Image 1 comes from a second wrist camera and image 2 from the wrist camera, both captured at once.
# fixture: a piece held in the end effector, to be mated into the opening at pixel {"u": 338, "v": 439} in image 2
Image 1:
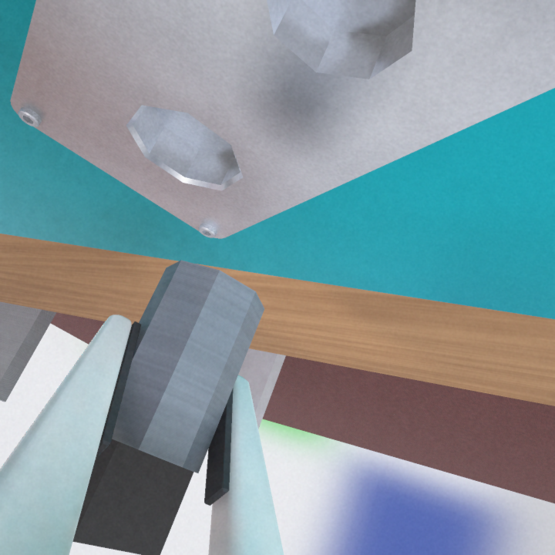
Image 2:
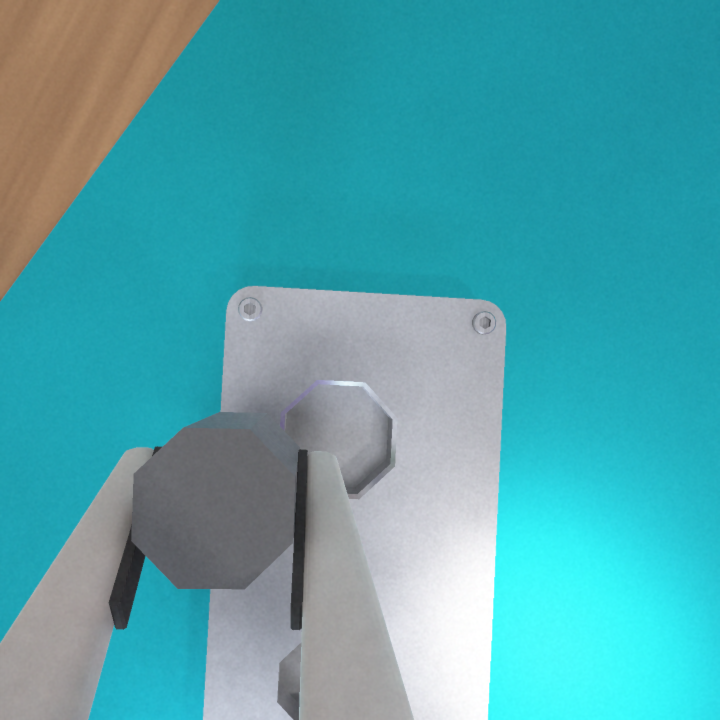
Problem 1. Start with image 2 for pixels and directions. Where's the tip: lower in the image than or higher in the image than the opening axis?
lower

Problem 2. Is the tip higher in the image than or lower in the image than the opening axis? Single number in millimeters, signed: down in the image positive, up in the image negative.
3.0

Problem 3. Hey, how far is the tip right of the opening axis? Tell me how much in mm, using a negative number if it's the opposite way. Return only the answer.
-19.4

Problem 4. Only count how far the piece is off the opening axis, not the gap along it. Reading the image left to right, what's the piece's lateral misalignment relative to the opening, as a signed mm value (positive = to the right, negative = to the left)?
-19.4 mm

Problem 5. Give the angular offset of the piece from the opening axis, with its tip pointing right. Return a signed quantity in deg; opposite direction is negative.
0
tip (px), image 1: (215, 288)
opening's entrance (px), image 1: (185, 151)
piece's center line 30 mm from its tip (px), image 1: (157, 418)
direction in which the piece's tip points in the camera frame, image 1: [0.35, -0.86, 0.37]
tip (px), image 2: (241, 469)
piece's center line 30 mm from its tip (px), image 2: (220, 499)
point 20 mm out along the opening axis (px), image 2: (342, 449)
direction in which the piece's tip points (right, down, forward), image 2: [-0.07, 0.02, 1.00]
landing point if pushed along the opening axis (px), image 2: (253, 453)
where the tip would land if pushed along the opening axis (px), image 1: (258, 192)
